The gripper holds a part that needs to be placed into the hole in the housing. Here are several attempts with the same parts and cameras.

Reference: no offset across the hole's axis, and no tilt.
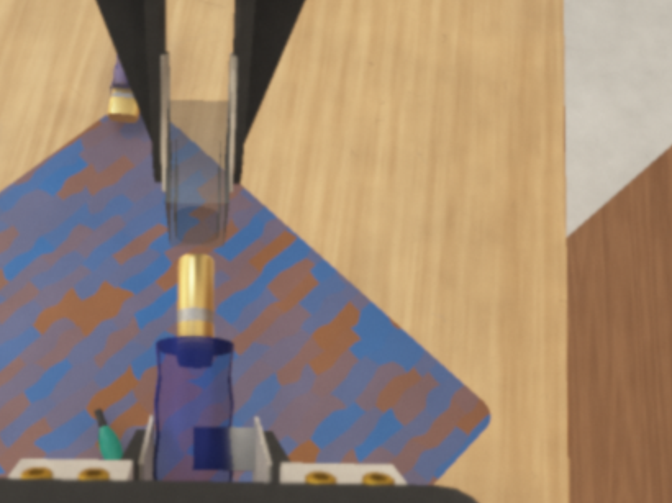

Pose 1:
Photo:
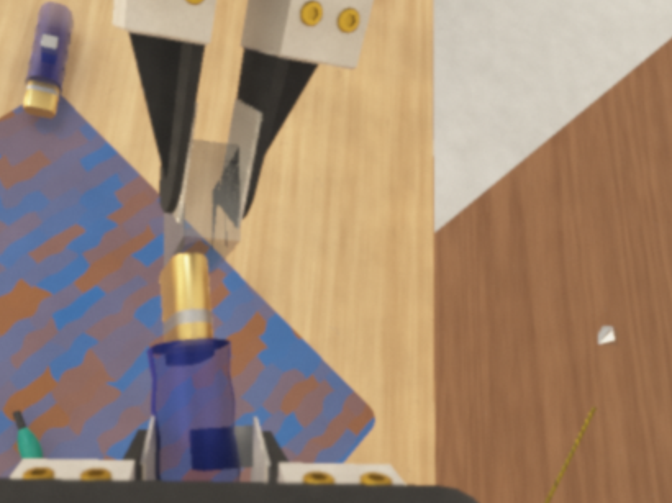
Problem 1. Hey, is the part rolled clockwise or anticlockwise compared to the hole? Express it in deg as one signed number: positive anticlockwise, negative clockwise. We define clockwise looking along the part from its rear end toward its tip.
-2
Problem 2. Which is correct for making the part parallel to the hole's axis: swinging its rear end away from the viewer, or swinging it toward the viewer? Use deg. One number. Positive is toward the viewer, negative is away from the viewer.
+3
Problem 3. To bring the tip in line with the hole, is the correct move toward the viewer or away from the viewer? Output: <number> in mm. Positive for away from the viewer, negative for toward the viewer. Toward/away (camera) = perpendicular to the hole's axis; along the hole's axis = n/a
+14.9

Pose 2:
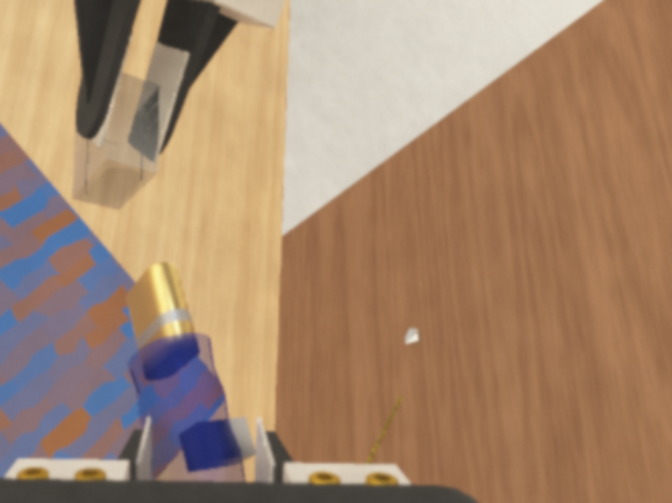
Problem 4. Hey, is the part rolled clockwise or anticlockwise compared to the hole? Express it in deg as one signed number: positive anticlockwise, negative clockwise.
0
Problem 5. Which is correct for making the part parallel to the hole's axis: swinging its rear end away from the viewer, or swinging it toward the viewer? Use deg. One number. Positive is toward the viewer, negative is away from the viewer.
-10
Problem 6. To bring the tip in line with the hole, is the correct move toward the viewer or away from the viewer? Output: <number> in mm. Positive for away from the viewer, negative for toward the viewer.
+8.8

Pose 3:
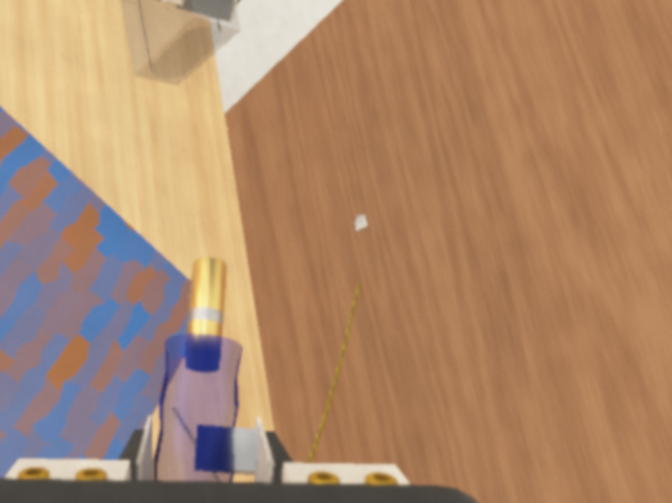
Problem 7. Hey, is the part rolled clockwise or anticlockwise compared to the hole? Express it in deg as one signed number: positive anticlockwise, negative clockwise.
+38
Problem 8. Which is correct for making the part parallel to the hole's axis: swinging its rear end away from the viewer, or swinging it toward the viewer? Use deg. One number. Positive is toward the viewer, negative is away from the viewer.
-14
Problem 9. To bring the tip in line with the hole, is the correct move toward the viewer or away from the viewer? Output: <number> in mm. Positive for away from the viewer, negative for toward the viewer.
-1.7

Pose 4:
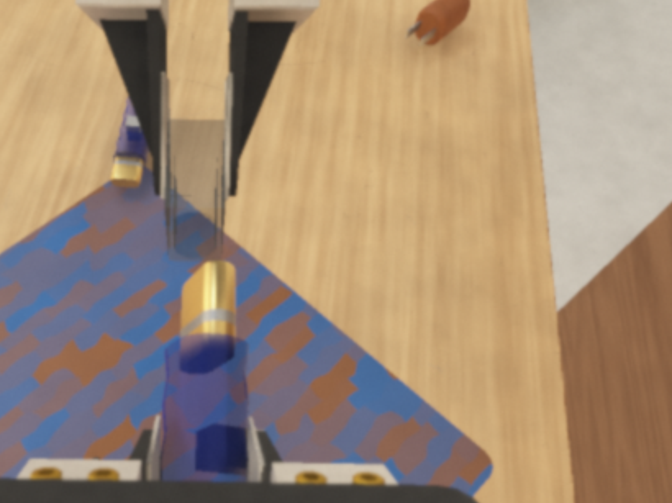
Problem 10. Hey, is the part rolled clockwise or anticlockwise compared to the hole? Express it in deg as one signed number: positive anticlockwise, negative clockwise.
-25
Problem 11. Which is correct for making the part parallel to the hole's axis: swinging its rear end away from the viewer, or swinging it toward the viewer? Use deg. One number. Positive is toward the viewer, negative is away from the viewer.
0
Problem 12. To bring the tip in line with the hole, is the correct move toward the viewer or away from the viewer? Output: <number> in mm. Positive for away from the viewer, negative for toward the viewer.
-1.8

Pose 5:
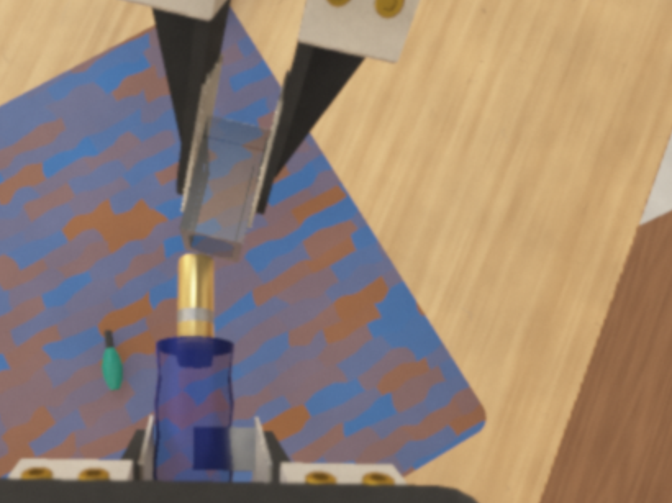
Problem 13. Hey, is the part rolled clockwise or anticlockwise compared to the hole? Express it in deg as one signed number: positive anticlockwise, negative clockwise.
0
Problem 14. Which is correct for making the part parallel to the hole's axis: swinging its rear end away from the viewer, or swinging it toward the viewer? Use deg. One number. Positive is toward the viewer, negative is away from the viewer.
-12
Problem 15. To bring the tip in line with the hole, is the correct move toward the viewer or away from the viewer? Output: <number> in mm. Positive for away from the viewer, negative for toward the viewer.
-0.3

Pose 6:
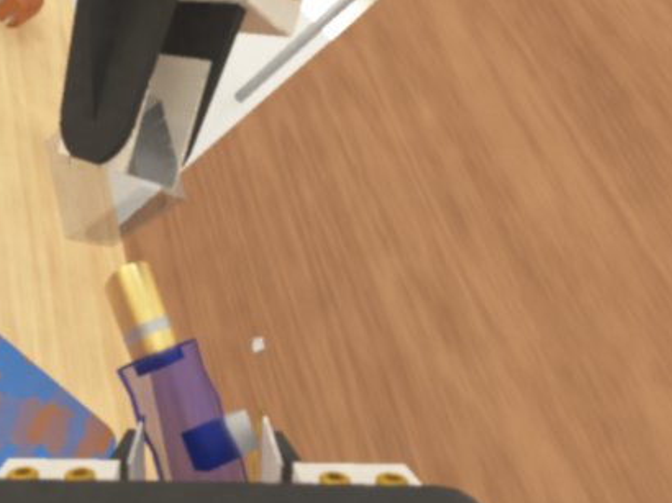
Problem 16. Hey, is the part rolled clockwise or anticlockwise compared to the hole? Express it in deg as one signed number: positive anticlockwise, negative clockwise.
+33
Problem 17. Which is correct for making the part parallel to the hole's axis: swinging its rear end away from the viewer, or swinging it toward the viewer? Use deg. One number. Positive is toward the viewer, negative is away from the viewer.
+9
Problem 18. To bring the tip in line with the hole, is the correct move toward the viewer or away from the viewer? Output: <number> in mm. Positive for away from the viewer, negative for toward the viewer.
-2.7

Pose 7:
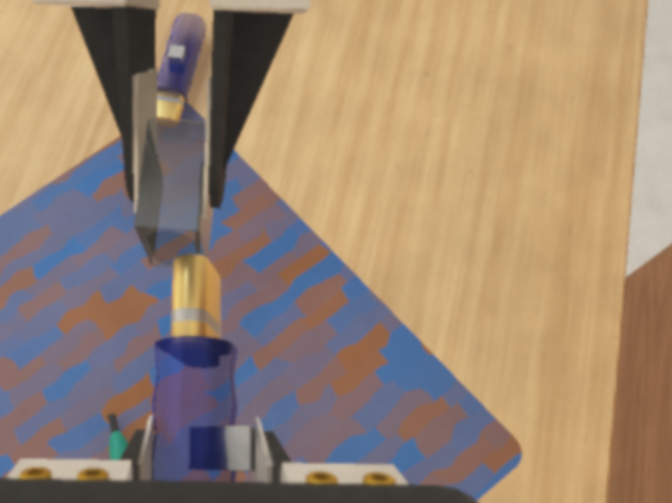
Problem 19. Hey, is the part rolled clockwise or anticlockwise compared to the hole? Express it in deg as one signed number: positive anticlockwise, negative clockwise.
+11
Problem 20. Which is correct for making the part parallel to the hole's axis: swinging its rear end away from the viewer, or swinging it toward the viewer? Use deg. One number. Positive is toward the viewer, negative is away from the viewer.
-1
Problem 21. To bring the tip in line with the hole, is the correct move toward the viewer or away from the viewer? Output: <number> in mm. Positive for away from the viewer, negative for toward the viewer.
-3.2
